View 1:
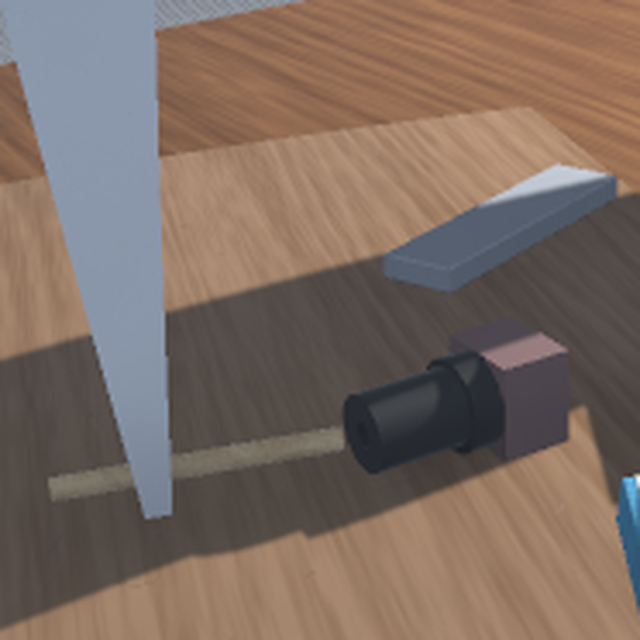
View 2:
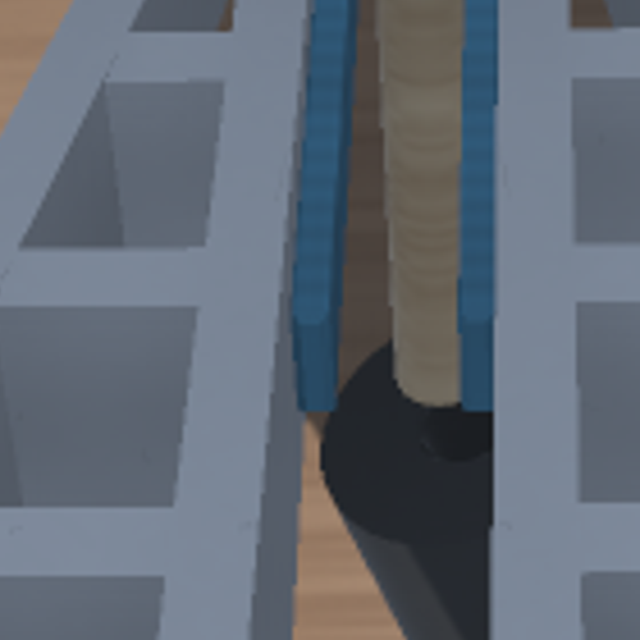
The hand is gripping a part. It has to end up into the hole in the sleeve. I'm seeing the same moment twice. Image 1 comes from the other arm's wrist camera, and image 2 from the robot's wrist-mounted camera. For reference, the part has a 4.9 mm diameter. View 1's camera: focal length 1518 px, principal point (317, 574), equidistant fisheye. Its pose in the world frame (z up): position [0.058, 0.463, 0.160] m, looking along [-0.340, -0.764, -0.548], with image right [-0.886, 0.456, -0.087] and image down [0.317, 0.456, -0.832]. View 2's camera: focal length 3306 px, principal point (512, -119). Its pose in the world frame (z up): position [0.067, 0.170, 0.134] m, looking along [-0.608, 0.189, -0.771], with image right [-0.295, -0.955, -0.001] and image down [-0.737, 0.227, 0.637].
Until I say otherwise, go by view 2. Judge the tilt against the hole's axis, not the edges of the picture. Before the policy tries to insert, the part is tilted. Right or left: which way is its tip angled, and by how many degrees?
Left, 16 degrees
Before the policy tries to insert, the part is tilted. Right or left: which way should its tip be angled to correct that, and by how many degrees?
Right, 16 degrees
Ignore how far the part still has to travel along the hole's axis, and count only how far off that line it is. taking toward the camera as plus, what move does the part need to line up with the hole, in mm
-1 mm
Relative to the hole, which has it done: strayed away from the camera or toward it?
toward
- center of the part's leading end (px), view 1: (343, 438)
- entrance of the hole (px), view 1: (362, 434)
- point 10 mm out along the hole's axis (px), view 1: (319, 448)
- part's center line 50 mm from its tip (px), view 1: (103, 480)
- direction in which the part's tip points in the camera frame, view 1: [0.98, -0.18, 0.11]
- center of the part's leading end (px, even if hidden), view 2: (440, 376)
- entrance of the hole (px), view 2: (466, 419)
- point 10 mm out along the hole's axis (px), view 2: (409, 301)
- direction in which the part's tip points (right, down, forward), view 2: [0.01, 0.77, 0.63]
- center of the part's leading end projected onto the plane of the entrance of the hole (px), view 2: (465, 429)
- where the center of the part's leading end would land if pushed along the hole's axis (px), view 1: (362, 431)
